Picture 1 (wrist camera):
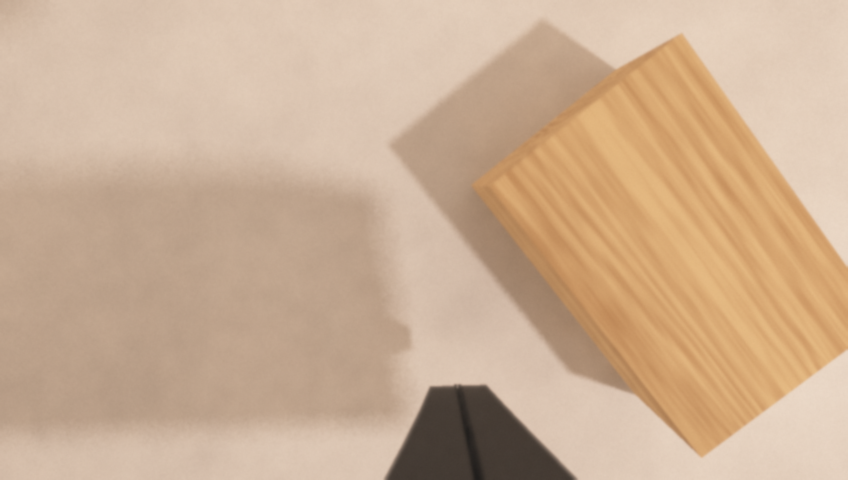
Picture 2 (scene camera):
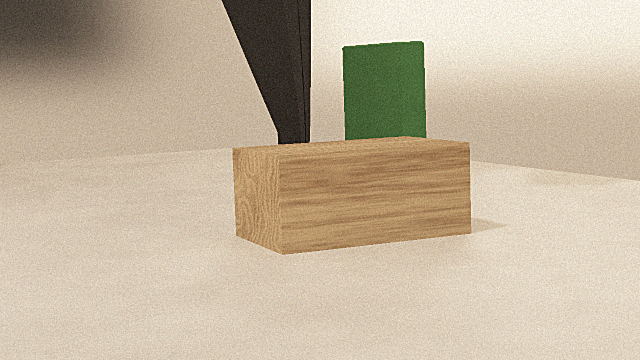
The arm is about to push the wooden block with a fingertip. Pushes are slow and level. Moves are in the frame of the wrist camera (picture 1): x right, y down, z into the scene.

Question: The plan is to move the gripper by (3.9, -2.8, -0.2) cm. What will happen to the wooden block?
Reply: It slides along with almost no turn.

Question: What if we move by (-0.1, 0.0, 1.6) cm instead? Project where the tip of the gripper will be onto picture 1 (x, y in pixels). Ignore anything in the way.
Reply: (450, 376)

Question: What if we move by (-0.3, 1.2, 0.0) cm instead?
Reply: (445, 440)
